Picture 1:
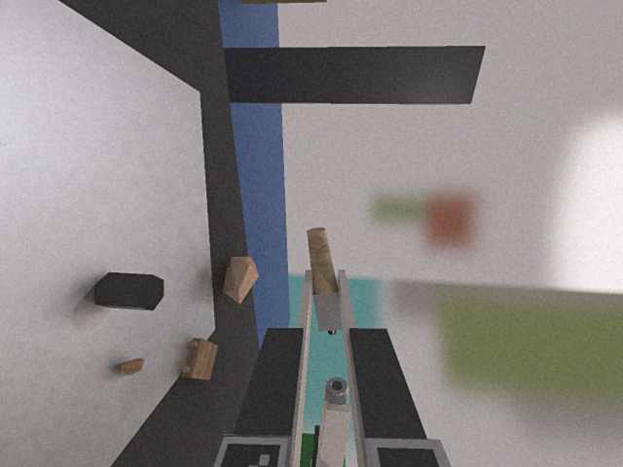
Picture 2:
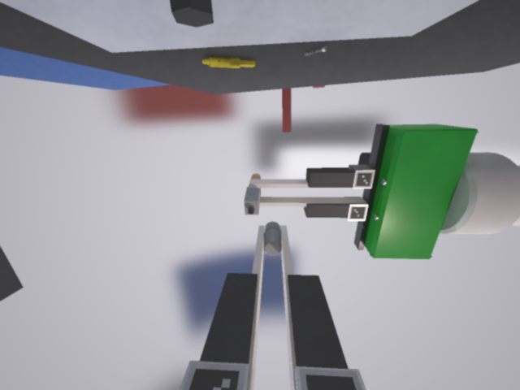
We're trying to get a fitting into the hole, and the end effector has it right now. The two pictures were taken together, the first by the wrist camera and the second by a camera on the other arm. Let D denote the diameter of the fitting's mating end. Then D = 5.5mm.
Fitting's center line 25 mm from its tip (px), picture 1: (326, 297)
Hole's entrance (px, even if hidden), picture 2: (272, 228)
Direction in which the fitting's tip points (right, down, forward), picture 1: [0.16, 0.95, 0.28]
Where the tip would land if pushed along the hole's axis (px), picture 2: (248, 226)
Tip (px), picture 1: (332, 332)
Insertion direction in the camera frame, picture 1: [0.08, 0.96, 0.28]
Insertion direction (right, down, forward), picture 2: [-0.06, 0.44, -0.90]
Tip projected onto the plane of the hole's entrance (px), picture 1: (334, 360)
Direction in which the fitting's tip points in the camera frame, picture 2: [-0.05, 0.51, -0.86]
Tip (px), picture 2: (250, 212)
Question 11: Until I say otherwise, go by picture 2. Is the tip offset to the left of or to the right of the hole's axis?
Left
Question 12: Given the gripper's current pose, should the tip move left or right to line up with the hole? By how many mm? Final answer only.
18.5 mm right
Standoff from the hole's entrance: 21.9 mm
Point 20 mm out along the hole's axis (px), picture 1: (335, 357)
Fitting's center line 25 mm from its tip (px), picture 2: (253, 196)
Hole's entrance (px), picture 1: (336, 385)
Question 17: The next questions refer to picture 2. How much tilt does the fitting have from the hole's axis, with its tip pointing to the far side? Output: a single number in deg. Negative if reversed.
4
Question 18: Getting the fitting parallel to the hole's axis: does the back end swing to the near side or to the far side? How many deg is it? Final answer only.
4 deg to the far side
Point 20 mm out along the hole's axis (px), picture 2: (272, 214)
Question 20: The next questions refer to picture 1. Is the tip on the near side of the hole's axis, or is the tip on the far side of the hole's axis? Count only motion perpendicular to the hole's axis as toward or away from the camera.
Far side
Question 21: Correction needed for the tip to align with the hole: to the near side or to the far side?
Near side
